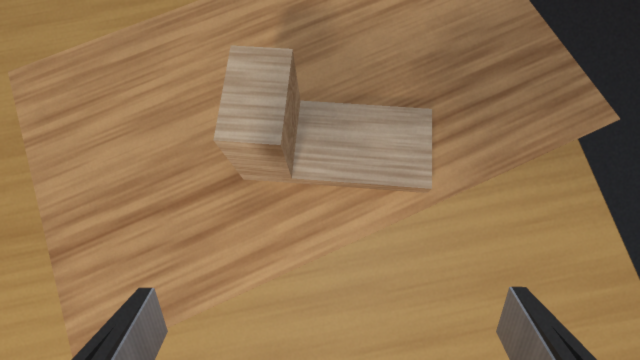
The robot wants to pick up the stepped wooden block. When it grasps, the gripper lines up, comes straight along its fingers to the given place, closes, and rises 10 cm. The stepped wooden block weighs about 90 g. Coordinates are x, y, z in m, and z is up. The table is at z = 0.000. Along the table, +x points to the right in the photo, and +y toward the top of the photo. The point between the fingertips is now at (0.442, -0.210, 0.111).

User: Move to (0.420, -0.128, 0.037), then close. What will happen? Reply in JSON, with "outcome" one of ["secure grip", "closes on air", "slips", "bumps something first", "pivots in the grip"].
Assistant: {"outcome": "secure grip"}

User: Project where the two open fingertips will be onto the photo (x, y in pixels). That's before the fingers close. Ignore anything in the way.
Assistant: (199, 143) and (377, 141)

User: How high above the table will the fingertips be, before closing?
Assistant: 0.037 m
